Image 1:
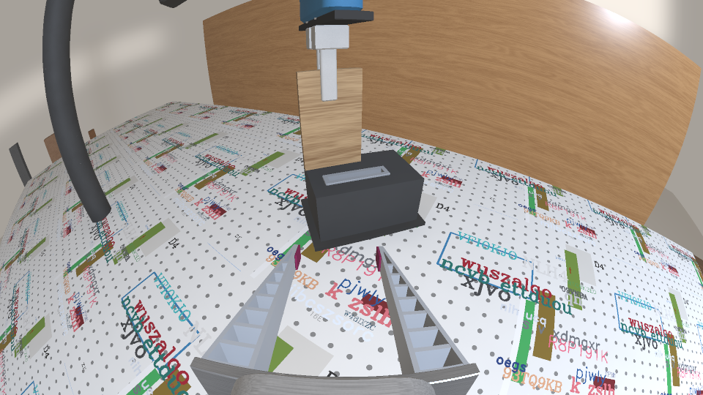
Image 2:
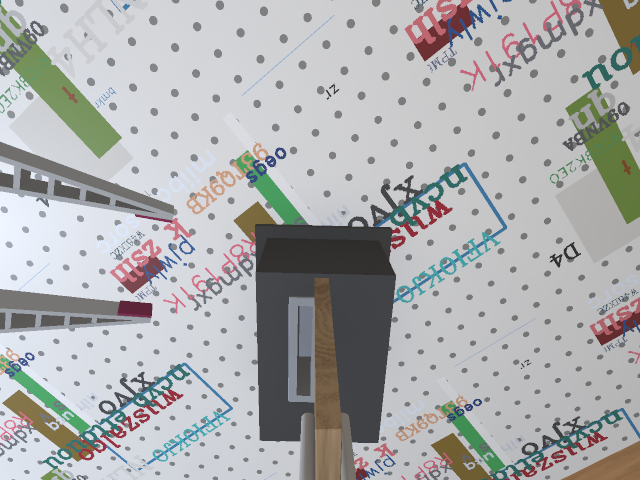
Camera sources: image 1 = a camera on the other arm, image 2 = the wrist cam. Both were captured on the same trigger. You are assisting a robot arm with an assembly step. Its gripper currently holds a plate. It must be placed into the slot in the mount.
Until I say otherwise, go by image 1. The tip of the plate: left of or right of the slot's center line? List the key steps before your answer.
Tip at (332, 164), slot at (356, 174)
Gap along the axis ≈ 10.6 mm
Pushed straight in, it lands at (333, 173)
Its miss has a component of 23.3 px left
Scale that way ≈ 1.01 px/mm
Offset = 23.3 / 1.01 = 23.1 mm
Answer: left
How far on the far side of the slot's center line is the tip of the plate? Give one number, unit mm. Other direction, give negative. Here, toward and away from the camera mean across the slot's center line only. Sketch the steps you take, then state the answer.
Image 1: tip at (332, 164), slot at (356, 174)
Image 2: tip at (321, 329), slot at (304, 352)
Let g be the gap along the axis, d the offset away from image 1's camera, and s the offset to the right in image 1
s ≈ -23.0 mm
In image 1 it looks 9.3 mm out along the axis: 0.86 g + 0.5 d + 0.03 s = 9.3
In image 2 it looks 7.8 mm across the axis (right is positive): 0.96 d - 0.27 s = 7.8
Solving: g = 10.7 mm, d = 1.7 mm
Answer: 1.7
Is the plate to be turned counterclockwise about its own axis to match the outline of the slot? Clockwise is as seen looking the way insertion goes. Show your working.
Across its tip, its midline runs from (304, 169) to (359, 159)
Matched to the slot, that would run from (304, 168) to (359, 160)
So it's rolled about 2° counterclockwise
Answer: no
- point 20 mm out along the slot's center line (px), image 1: (356, 156)
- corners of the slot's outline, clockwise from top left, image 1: (327, 176), (381, 168), (384, 171), (329, 180)
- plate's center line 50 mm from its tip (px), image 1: (331, 114)
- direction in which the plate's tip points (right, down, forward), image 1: [0.00, 0.81, 0.58]
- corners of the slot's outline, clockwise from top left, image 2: (298, 305), (313, 306), (310, 395), (296, 395)
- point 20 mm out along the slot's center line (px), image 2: (303, 377)
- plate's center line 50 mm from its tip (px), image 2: (323, 401)
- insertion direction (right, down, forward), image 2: [0.00, -0.33, 0.94]
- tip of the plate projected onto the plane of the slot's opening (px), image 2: (320, 318)
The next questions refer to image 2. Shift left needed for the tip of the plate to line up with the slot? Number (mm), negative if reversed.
8.6
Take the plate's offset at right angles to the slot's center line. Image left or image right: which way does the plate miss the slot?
Image right
